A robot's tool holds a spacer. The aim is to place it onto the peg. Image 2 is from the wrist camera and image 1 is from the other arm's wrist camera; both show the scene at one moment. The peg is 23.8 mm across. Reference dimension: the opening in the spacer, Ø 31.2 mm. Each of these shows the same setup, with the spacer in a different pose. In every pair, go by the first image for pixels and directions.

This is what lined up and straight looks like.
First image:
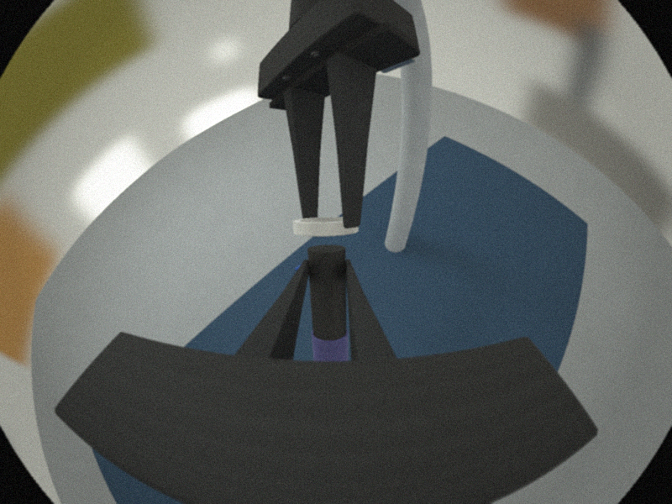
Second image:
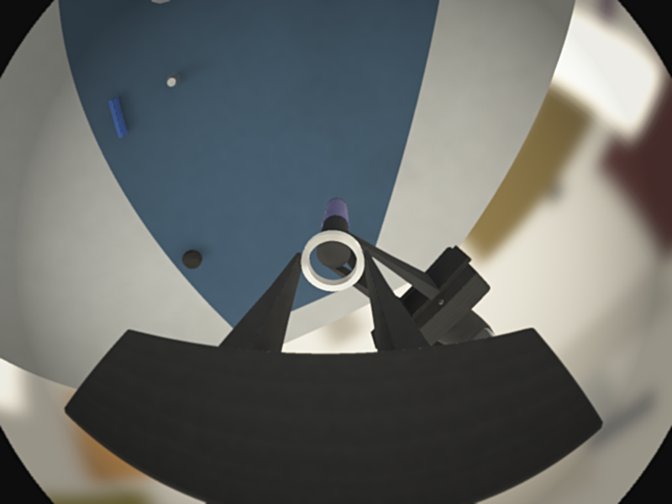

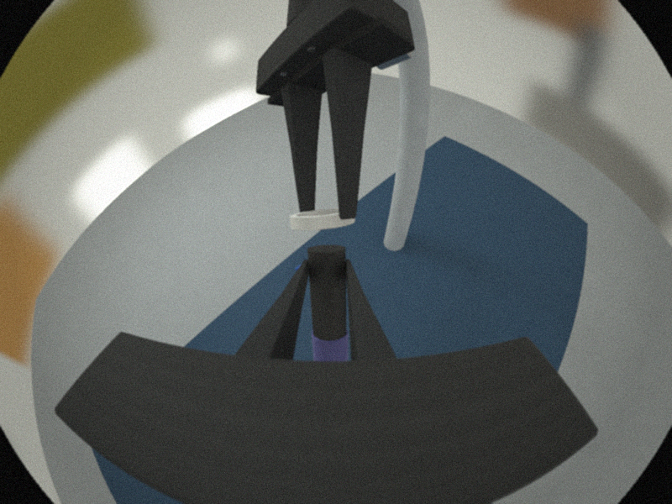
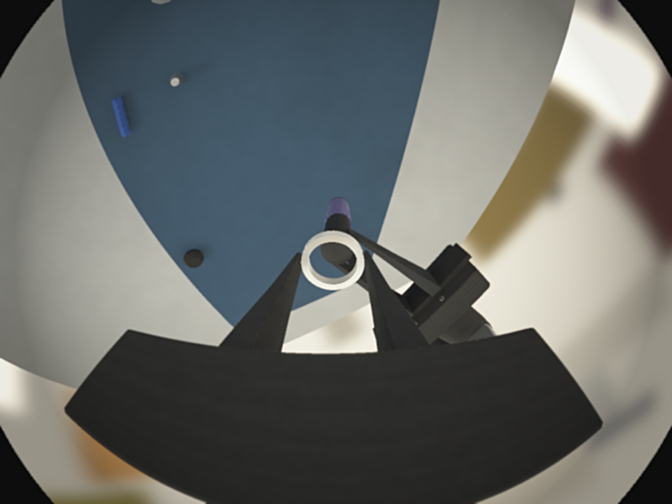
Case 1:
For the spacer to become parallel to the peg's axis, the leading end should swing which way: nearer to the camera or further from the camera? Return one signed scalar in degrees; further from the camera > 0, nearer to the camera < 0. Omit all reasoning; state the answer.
-3

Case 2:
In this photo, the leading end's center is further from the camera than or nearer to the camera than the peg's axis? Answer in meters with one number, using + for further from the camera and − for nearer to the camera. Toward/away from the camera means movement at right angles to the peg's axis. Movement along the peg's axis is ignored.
0.0019

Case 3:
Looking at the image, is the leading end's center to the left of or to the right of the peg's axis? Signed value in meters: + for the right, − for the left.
-0.0017

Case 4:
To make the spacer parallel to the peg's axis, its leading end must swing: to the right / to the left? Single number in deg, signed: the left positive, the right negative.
4

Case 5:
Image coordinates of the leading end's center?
(323, 223)

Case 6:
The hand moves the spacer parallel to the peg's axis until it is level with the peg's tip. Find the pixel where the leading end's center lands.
(323, 247)

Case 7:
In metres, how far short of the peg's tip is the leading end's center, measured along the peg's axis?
0.0151 m
